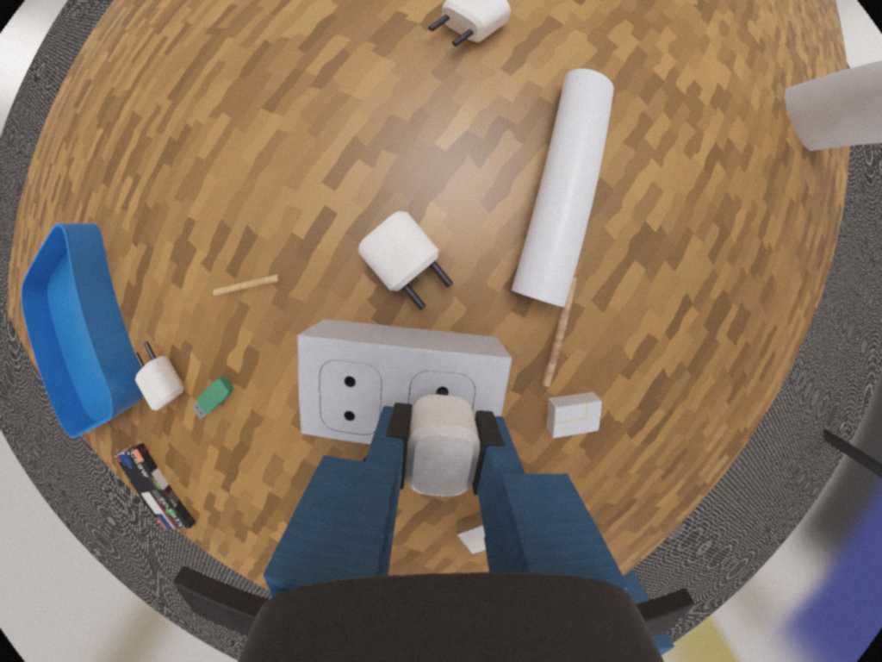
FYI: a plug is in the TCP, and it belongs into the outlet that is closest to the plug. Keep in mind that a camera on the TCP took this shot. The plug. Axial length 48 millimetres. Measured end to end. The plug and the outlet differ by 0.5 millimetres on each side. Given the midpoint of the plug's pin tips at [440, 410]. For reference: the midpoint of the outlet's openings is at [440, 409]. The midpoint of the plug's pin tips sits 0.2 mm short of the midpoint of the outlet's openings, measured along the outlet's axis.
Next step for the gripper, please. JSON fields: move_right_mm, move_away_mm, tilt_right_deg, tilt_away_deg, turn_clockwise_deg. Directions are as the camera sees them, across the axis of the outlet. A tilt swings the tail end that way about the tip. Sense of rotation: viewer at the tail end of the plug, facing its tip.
{"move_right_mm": 0.1, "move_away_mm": -0.3, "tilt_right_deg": 0, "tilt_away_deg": 0, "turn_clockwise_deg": 0}
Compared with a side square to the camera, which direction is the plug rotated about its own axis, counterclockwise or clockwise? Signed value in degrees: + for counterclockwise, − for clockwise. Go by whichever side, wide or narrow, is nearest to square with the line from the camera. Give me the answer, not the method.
-8
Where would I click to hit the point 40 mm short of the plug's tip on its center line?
[441, 456]
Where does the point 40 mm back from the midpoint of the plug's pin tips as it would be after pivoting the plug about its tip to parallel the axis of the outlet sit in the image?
[441, 456]
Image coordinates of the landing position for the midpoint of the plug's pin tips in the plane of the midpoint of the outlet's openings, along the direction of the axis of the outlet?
[440, 410]
